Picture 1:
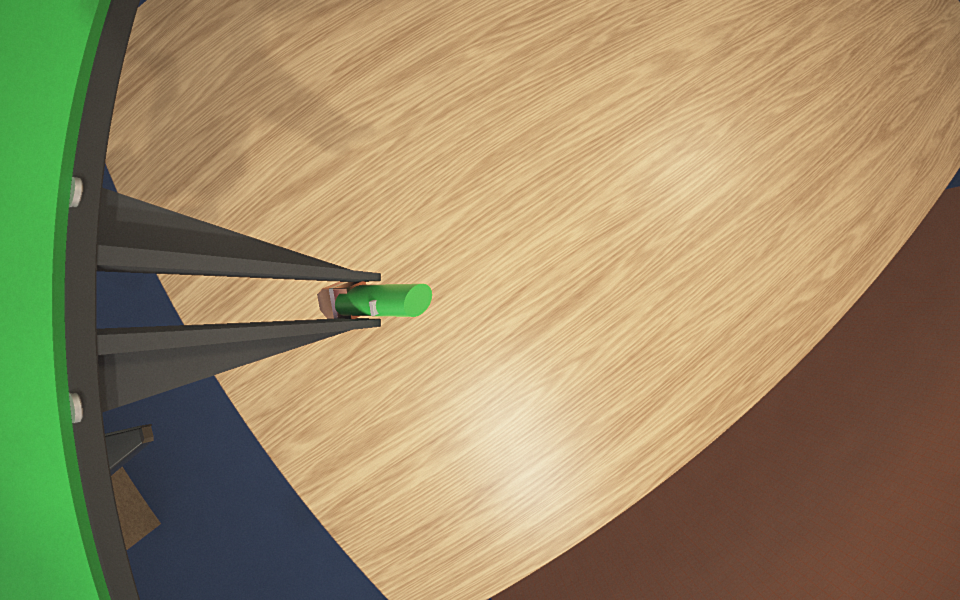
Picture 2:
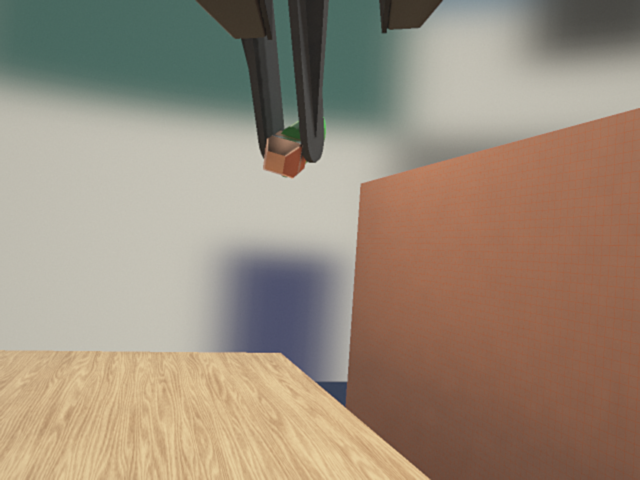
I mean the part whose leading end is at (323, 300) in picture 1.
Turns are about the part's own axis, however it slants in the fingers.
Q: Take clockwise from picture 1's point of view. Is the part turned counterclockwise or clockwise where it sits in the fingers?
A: Counterclockwise
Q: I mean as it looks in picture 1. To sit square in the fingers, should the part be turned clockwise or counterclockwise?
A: Clockwise
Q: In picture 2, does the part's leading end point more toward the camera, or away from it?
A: Toward
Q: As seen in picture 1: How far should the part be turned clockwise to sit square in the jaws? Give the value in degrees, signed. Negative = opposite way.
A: 15
